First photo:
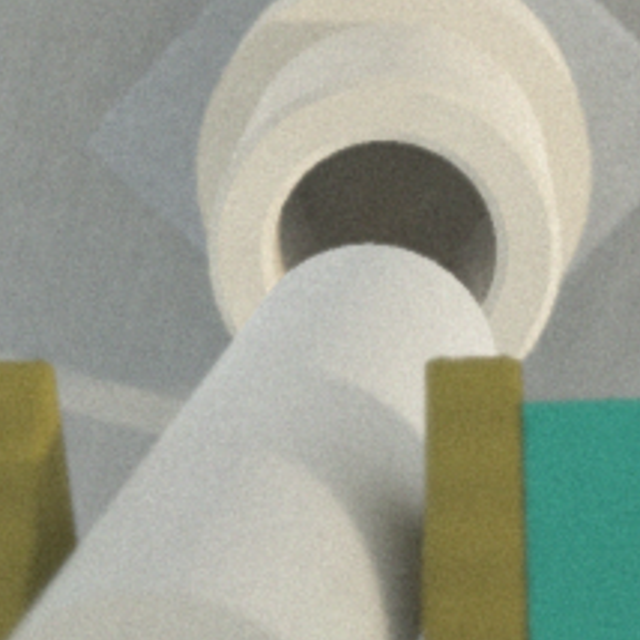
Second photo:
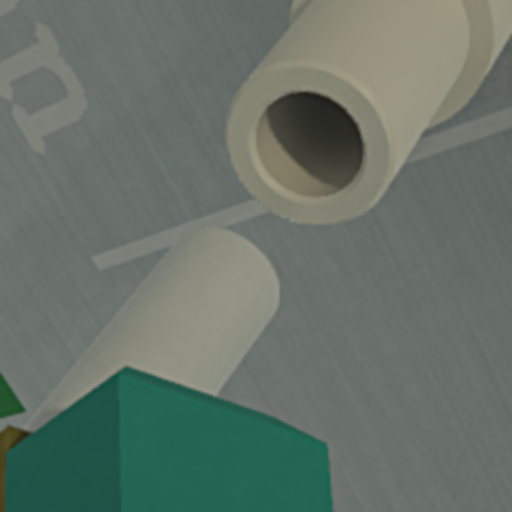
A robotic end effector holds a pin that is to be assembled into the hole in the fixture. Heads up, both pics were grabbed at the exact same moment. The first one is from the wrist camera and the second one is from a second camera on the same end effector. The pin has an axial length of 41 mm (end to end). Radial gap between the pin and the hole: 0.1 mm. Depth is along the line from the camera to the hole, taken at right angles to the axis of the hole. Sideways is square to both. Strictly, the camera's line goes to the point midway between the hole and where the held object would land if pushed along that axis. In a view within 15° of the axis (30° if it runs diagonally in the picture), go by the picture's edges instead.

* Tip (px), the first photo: (370, 369)
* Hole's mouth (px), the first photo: (384, 253)
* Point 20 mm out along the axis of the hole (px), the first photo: (372, 361)
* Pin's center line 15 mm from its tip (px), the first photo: (314, 478)
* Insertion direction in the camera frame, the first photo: [0.00, -0.19, 0.98]
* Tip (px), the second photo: (223, 280)
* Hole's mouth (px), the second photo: (306, 148)
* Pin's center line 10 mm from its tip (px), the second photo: (157, 366)
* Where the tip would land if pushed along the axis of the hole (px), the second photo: (312, 156)
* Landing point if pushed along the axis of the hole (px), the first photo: (381, 272)

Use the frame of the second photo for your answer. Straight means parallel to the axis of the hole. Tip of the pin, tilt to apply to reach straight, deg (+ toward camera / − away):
-5°

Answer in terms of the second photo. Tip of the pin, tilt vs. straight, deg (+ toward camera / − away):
5°

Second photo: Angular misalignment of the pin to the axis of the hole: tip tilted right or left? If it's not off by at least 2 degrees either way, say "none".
none

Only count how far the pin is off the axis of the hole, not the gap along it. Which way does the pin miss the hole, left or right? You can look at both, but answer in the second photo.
right
